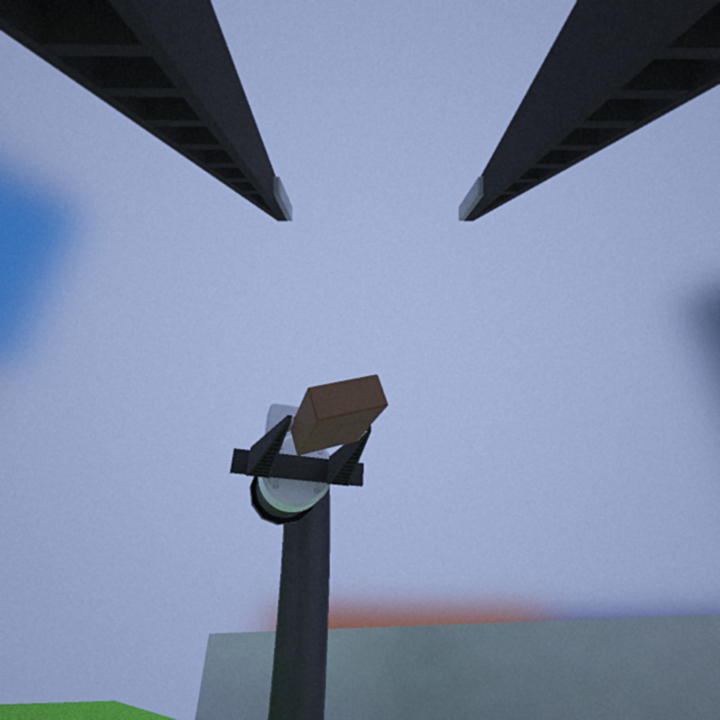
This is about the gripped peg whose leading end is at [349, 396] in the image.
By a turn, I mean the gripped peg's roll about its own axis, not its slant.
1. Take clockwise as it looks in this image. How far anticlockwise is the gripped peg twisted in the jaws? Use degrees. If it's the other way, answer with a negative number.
21

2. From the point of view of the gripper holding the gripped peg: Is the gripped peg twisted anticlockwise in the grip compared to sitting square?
no

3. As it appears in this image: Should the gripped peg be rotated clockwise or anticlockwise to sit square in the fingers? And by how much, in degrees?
clockwise, 21°

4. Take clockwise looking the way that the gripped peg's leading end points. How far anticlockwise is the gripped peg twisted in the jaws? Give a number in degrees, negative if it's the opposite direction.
-21
